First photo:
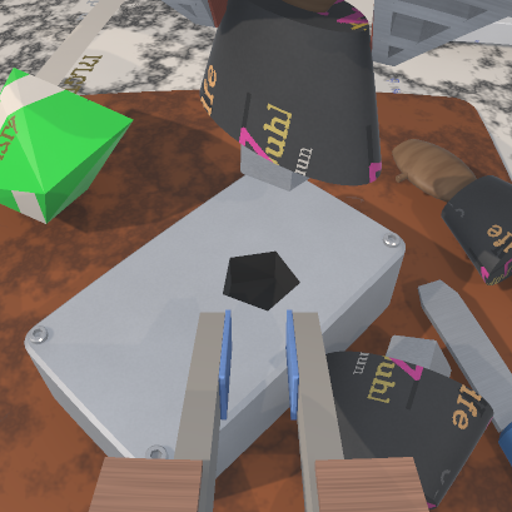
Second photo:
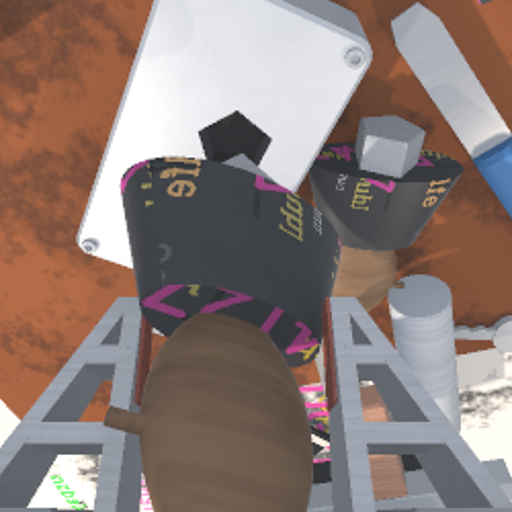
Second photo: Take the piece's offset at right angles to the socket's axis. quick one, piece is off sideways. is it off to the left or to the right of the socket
to the right

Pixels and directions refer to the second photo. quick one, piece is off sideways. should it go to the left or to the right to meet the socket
to the left

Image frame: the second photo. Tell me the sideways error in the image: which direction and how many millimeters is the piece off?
Right, 2.0 mm

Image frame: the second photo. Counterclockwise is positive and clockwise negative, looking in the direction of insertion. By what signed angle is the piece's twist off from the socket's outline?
-3°

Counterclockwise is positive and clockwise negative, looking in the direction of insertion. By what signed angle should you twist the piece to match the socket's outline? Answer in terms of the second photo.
+3°

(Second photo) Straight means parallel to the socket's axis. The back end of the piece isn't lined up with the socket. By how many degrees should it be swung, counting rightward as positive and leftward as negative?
-3°

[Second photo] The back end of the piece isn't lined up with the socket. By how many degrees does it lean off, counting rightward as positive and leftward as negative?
+3°

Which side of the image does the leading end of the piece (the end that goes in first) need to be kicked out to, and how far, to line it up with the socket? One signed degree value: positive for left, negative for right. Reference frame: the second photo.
-3°

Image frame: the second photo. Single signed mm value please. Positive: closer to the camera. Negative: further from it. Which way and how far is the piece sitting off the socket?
8.3
